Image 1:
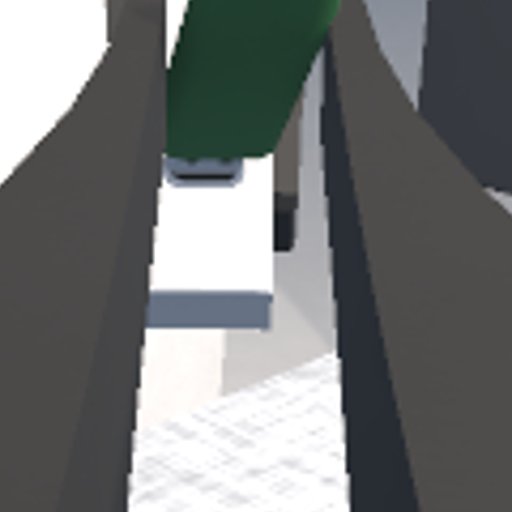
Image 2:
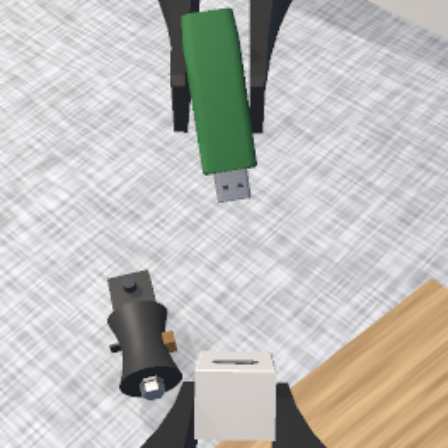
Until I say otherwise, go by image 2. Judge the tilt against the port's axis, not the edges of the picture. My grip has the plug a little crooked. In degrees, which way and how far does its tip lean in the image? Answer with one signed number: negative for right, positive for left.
-10°
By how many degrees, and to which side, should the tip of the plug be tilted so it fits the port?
10° to the left
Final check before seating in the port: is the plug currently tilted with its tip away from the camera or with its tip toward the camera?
It is tilted with its tip 3° away from the camera.
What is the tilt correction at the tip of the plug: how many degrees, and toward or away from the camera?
3° toward the camera
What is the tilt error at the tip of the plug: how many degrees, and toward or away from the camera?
3° away from the camera
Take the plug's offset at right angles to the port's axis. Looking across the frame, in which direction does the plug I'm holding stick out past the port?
To the left.
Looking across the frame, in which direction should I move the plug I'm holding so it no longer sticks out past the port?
To the right.
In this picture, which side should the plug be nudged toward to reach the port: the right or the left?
It should be nudged toward the right.
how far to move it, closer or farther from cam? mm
closer, 14.2 mm
